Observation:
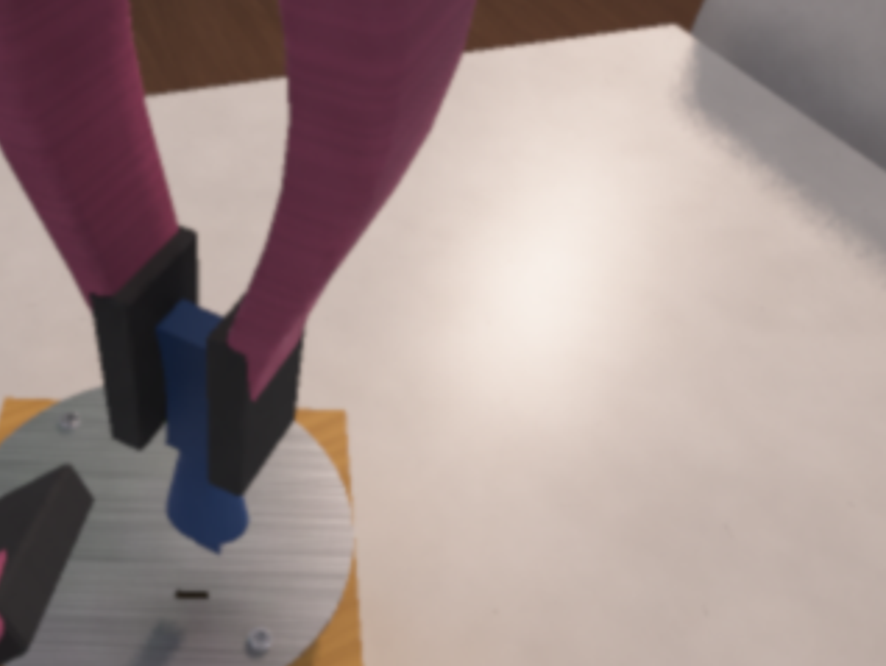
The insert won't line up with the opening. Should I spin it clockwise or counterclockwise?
Spin it 29.0° counterclockwise.

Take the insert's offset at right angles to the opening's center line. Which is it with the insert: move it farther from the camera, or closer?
Move it closer to the camera, 5.9 mm.

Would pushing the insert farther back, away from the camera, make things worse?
Yes

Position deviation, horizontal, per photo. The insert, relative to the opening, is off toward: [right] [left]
Right

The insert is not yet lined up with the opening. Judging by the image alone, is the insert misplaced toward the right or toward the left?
Toward the right
